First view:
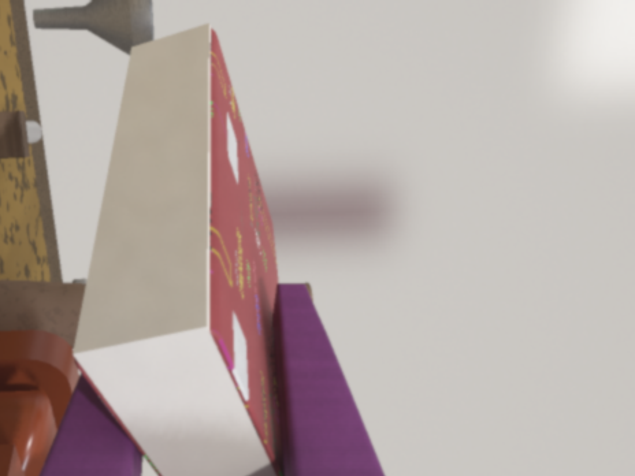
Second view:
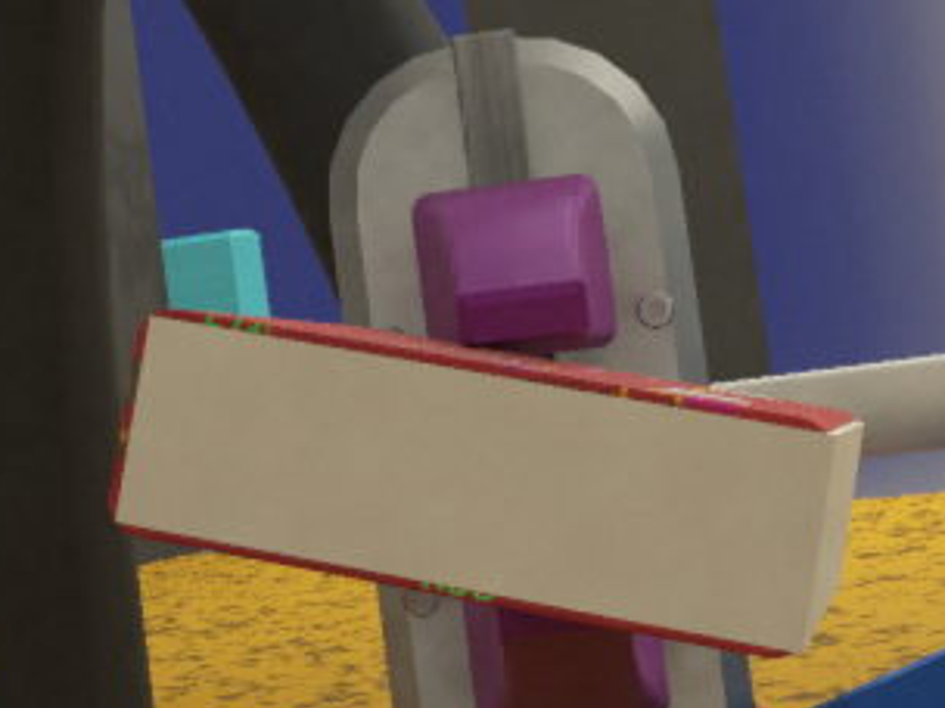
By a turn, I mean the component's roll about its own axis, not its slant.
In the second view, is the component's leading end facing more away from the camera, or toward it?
Toward
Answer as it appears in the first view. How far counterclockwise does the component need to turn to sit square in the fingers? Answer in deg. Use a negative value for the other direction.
-17.0
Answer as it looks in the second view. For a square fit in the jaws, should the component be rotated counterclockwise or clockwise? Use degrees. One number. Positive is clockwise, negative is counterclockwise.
-17.0
